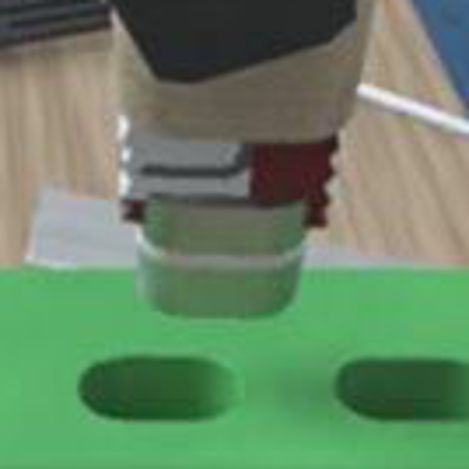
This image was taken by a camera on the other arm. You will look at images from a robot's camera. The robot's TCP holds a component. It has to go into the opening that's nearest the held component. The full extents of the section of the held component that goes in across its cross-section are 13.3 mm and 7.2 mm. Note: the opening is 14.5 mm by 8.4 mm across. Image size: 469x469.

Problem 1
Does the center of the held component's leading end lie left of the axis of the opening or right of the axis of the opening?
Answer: right

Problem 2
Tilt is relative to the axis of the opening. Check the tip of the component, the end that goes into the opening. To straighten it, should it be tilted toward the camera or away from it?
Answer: Toward the camera

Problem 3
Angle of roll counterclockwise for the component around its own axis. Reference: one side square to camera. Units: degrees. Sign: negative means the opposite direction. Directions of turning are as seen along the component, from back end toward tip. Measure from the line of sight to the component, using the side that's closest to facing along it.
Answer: 3

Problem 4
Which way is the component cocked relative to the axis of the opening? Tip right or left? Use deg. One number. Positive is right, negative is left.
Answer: -1

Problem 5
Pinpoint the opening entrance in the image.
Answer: (160, 387)

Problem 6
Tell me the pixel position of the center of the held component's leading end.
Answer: (217, 286)

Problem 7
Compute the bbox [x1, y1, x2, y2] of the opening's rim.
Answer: [80, 355, 240, 419]

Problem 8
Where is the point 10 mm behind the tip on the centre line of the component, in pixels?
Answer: (225, 194)

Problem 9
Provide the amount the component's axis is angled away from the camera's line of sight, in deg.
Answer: 42

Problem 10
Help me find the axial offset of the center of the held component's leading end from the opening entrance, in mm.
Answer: 11.2
